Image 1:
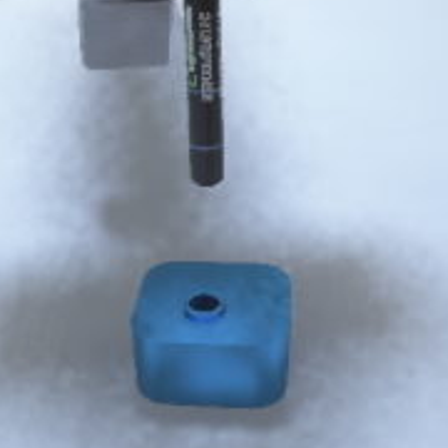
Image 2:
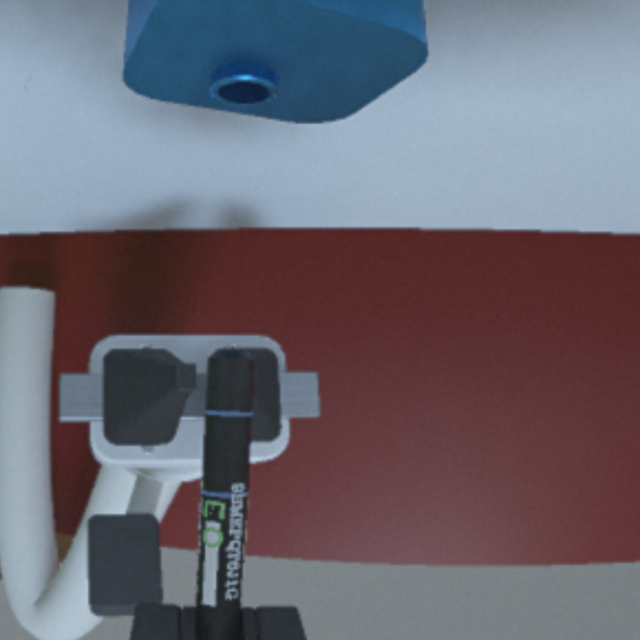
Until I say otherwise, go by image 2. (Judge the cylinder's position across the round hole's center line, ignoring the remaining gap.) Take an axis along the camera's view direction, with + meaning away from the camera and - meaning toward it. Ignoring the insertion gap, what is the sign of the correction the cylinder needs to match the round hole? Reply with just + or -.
-
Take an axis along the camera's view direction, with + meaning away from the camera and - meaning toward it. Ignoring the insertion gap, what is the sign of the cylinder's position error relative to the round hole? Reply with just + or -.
+
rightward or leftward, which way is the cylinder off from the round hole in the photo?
leftward
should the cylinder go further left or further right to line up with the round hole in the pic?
further right
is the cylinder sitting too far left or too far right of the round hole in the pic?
too far left
